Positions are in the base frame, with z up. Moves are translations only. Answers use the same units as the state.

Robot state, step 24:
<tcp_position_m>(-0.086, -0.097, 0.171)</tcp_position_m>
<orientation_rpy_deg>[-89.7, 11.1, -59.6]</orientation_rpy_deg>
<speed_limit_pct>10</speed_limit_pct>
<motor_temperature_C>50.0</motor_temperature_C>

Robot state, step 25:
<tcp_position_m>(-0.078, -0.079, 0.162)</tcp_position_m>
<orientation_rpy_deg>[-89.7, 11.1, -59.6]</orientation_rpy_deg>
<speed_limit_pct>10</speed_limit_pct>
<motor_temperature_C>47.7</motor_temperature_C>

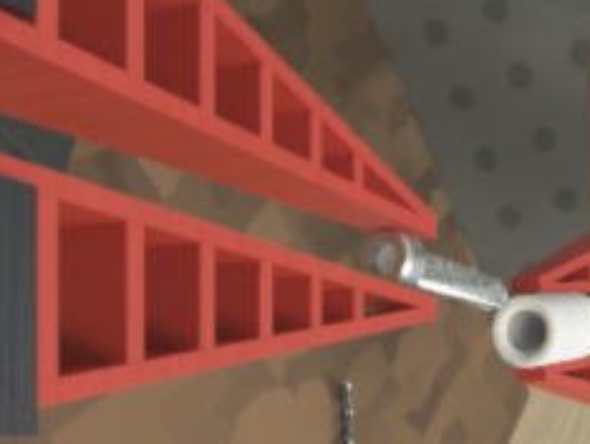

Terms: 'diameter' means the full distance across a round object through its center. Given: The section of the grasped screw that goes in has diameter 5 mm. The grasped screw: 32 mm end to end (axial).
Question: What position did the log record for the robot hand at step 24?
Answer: (-0.086, -0.097, 0.171)
